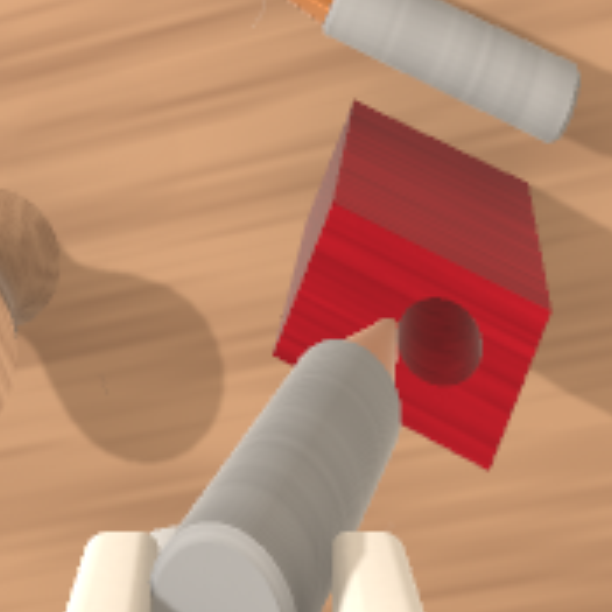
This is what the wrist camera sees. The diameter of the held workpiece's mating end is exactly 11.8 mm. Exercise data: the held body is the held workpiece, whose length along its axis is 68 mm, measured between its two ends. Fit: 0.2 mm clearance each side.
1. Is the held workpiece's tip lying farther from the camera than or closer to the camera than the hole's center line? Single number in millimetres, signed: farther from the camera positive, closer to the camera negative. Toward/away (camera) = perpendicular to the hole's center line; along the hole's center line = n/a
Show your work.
Leading end at [389, 326], hole at [439, 341]
Gap along the axis ≈ 2.9 mm
Pushed straight in, it lands at [390, 315]
Its miss has a component of 18.8 px closer to the camera
Scale that way ≈ 7.11 px/mm
Offset = 18.8 / 7.11 = 2.6 mm
Final answer: -2.6
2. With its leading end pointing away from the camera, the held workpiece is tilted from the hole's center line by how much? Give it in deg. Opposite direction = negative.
9
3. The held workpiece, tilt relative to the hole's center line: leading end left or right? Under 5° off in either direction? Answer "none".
Right
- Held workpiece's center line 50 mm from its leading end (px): [282, 512]
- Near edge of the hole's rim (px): [441, 298]
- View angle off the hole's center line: 30°
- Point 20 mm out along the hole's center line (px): [439, 435]
